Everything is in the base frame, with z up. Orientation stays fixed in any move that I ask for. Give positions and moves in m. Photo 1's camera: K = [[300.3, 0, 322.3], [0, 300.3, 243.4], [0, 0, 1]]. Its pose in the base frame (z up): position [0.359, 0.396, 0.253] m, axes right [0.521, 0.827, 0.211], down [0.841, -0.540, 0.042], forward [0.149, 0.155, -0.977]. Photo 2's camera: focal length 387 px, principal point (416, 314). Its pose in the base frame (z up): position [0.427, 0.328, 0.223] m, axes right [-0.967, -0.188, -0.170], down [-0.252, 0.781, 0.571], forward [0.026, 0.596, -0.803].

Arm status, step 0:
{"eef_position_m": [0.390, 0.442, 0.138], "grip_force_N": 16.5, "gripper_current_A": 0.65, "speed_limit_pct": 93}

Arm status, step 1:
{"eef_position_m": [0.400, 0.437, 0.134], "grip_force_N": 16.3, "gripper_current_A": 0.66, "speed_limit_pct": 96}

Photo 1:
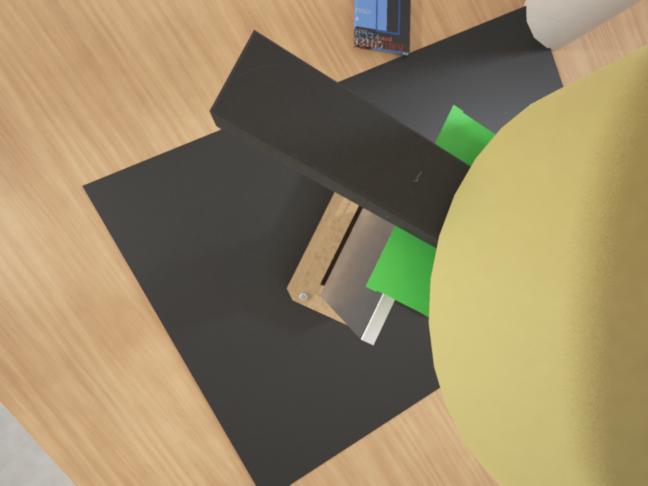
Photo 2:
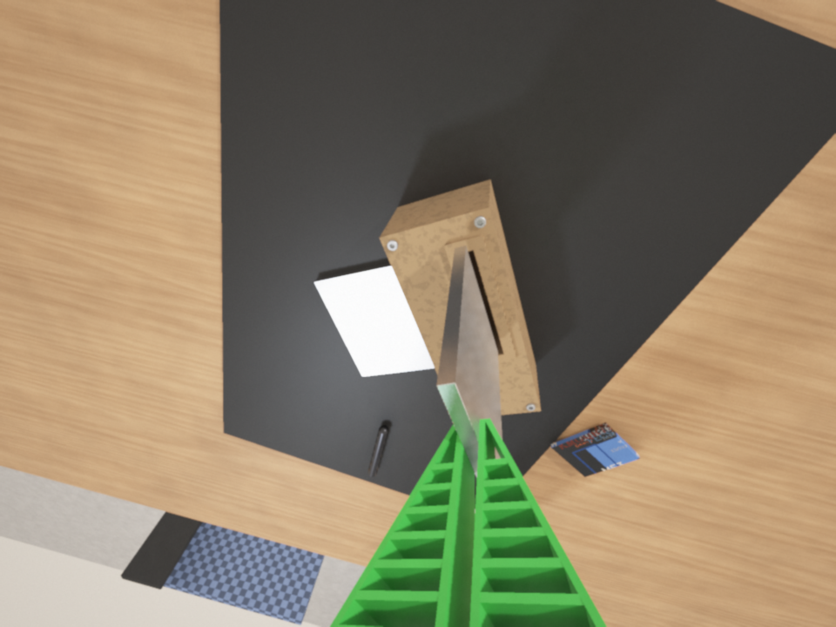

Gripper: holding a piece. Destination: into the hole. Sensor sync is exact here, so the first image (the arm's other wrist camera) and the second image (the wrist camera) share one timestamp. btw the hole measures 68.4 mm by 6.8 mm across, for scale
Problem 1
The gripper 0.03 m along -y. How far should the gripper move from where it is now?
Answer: [0.000, -0.030, 0.000]
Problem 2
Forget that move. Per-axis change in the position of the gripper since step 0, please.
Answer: [0.010, -0.005, -0.004]
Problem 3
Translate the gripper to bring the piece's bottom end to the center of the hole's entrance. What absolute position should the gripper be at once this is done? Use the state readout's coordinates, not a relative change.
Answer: [0.396, 0.443, 0.128]
